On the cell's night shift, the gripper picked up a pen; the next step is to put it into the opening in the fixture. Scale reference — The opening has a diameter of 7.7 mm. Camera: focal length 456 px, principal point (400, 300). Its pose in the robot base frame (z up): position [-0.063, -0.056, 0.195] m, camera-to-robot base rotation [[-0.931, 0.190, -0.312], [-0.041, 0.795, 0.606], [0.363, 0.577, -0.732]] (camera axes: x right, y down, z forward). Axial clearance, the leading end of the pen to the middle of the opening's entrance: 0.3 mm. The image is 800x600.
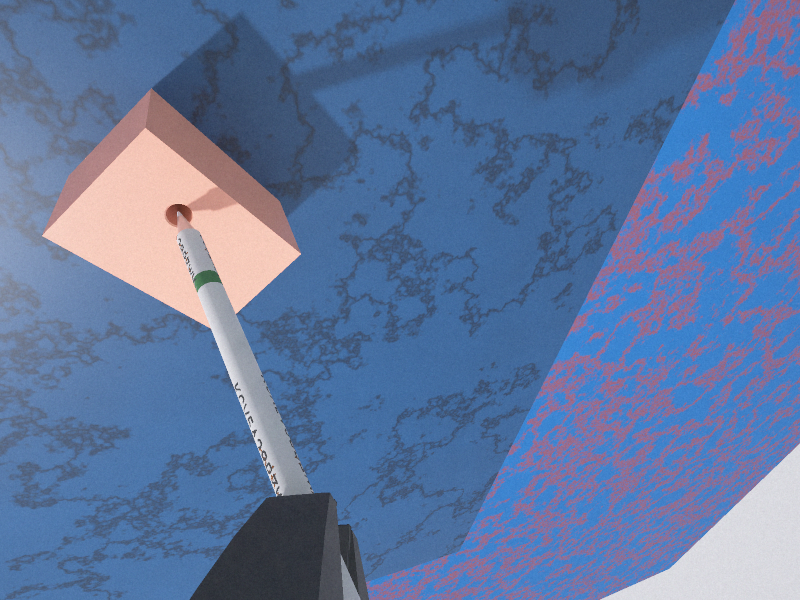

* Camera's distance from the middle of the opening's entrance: 16.4 cm

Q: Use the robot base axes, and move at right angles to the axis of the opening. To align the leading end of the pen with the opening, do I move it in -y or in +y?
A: +y

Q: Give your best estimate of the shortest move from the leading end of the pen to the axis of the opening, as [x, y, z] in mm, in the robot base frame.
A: [0.0, 1.3, 0.0]

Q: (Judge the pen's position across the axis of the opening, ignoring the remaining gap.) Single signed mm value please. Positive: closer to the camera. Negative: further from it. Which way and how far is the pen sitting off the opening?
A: 1.3

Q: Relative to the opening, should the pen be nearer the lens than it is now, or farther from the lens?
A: Farther

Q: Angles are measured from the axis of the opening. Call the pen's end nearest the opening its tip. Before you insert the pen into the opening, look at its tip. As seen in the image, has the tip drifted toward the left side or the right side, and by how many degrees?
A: The left side, 13 degrees

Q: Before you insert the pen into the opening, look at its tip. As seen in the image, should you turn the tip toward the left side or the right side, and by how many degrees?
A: The right side, 13 degrees
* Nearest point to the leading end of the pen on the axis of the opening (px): (179, 215)

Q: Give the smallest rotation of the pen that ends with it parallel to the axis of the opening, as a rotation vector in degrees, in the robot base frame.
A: [14, 10, 0]
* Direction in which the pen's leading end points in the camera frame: [-0.50, -0.71, 0.50]
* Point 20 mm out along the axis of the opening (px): (180, 246)
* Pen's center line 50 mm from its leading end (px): (226, 329)
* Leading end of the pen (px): (178, 212)
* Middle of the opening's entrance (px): (179, 215)
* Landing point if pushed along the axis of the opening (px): (178, 211)

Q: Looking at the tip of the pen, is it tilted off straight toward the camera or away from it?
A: Toward

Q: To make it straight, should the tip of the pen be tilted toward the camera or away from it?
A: The tip should be tilted 12° away from the camera.
